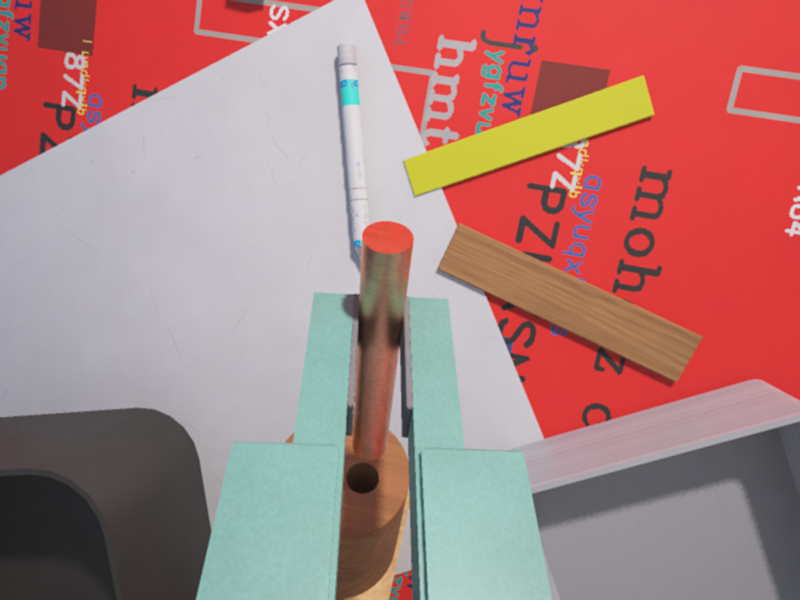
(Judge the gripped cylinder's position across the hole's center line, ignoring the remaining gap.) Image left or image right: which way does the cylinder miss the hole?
Image right

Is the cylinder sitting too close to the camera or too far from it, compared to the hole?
Too close

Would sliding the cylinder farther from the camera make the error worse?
No
